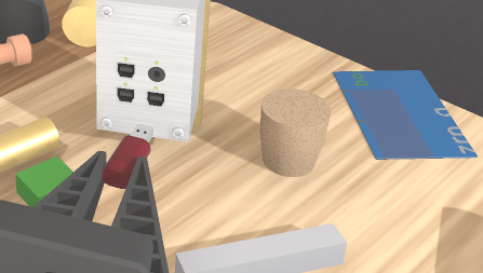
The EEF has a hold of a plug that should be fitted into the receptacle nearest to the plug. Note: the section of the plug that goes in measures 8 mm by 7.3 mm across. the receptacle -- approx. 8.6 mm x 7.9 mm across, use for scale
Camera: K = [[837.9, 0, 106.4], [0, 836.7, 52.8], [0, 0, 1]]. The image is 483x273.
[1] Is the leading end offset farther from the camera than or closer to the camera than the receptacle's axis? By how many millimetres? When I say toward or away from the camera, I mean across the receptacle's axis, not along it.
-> 2 mm farther
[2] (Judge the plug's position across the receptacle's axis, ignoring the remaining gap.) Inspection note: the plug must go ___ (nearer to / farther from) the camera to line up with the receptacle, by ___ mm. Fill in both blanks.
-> Nearer to, 2 mm
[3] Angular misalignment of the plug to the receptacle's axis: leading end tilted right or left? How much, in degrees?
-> 9° right
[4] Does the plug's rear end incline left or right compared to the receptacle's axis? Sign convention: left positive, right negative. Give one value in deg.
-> 9
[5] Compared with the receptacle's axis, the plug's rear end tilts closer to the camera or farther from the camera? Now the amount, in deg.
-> 3° farther
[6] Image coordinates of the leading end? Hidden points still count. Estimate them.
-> [145, 131]
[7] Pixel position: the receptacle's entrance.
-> [155, 99]
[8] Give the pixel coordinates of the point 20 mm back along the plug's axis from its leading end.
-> [130, 155]
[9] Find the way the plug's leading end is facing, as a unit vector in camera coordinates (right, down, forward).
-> [0.39, -0.48, 0.79]
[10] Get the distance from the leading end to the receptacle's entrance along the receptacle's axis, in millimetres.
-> 25
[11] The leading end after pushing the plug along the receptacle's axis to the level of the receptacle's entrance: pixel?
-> [155, 102]
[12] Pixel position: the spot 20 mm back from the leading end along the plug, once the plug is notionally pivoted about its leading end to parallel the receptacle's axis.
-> [137, 156]
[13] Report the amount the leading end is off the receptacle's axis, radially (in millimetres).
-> 2
